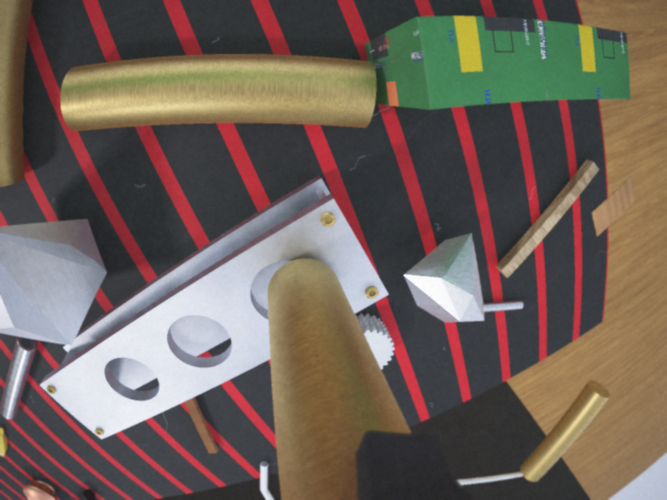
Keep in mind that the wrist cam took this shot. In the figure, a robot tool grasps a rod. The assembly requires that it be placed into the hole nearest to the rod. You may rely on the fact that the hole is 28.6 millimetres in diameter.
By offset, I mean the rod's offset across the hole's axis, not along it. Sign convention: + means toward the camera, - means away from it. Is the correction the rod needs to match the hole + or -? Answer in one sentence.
The correction is -.

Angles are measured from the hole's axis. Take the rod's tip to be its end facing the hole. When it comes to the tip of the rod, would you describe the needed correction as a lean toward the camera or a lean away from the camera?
Toward

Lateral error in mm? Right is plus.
6.9 mm

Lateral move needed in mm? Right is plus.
-6.9 mm

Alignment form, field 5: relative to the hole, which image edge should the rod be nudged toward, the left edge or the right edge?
Left edge
